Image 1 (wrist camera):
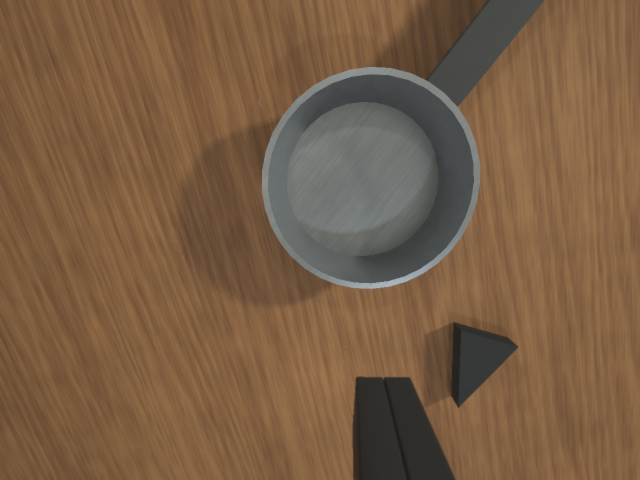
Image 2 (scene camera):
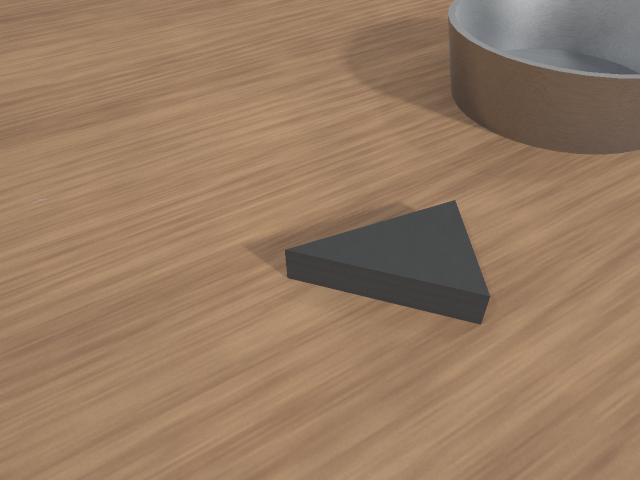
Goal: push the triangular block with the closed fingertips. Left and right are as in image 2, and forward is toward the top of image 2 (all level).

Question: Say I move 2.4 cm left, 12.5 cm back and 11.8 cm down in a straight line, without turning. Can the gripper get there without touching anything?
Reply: Yes
